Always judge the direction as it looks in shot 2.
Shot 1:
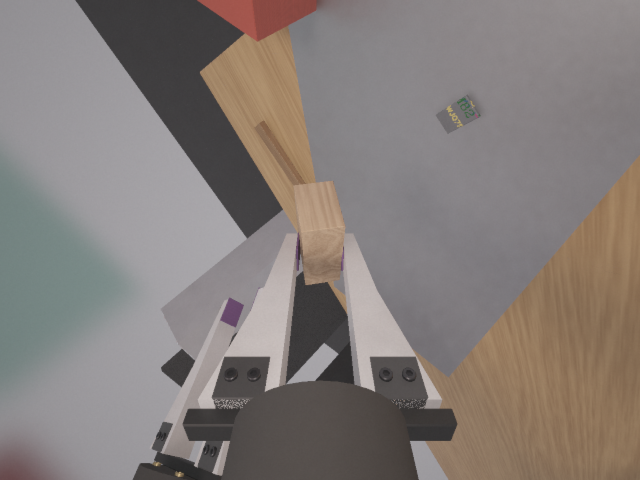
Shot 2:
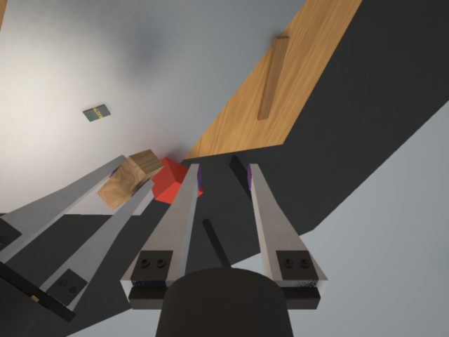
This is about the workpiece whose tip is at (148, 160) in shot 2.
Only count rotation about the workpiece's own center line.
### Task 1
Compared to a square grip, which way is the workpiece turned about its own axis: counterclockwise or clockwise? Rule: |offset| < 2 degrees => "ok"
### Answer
Clockwise
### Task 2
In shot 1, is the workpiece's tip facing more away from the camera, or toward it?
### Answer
Away
